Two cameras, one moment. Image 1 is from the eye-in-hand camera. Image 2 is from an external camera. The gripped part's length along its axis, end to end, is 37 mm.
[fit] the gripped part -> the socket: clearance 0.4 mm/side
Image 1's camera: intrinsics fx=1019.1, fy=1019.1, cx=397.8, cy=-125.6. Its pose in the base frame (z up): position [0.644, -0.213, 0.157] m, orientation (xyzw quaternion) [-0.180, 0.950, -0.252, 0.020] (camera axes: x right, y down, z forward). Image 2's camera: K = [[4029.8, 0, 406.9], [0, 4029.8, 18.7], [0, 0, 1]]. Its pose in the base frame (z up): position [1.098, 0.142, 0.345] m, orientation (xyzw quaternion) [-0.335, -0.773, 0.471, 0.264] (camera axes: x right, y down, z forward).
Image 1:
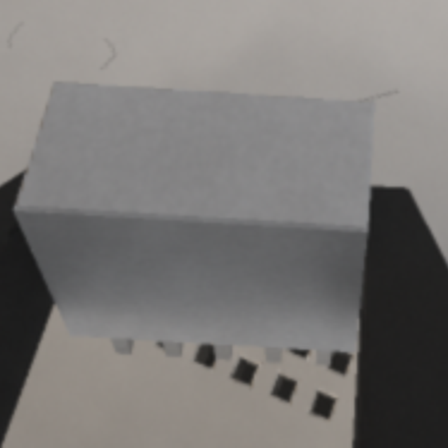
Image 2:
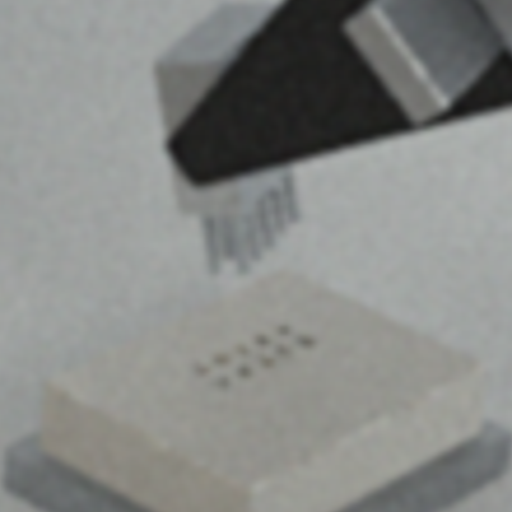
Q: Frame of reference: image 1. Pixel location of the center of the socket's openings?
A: [254, 349]
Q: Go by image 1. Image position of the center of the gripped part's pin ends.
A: [228, 326]
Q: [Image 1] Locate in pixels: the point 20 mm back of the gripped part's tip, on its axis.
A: [216, 244]
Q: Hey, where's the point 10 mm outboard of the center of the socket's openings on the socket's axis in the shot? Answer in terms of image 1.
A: [247, 342]
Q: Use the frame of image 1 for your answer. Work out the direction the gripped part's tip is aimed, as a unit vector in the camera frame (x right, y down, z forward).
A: [-0.07, 0.69, 0.72]
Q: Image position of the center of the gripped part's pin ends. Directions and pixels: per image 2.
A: [256, 246]
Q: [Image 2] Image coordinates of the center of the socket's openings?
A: [253, 354]
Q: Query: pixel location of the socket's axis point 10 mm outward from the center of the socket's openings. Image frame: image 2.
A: [257, 300]
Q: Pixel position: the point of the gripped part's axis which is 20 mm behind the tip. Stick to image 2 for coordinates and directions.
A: [236, 130]
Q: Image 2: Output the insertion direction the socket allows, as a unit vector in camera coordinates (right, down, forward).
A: [-0.09, 0.90, 0.42]
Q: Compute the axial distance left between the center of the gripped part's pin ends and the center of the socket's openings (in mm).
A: 20.4
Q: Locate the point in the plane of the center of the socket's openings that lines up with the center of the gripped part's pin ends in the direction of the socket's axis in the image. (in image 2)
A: [246, 357]
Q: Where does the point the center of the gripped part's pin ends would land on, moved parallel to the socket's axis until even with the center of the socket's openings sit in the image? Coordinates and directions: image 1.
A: [243, 343]
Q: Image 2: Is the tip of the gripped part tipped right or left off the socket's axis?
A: Right
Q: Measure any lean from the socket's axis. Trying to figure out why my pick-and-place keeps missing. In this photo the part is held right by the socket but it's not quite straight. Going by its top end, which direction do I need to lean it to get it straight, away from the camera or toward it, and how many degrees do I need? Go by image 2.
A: Toward the camera, 6°
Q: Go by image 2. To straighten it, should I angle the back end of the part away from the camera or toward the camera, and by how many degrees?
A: Toward the camera, 6 degrees
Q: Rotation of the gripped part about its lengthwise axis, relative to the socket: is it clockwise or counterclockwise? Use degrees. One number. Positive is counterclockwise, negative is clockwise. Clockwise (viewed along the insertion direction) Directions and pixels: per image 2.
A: 18
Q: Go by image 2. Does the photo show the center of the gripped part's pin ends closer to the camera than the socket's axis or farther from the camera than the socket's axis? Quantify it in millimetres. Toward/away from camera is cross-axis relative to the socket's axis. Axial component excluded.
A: 1.0 mm closer
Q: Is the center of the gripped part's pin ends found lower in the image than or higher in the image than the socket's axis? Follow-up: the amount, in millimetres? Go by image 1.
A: 0.7 mm higher
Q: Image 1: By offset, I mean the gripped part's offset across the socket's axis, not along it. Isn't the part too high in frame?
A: Yes
